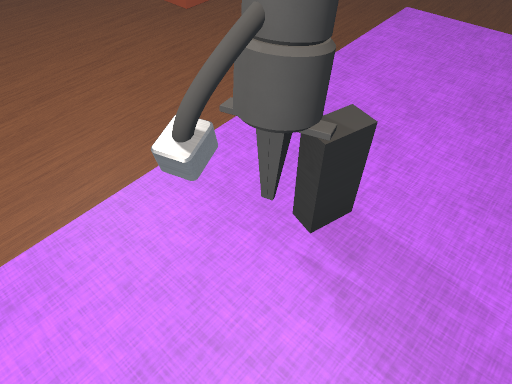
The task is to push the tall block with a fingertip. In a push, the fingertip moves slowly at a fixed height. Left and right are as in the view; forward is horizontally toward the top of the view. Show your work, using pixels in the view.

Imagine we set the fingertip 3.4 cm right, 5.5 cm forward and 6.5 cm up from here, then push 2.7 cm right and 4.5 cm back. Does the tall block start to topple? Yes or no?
Center of mass: [329, 173]
Path: [304, 106] to [342, 136]
The push is 10.5 cm up, and the edge of the base is 1.5 cm past the center of mass.
Tipping takes table friction over about 0.1, and most tables have more.
Answer: Yes
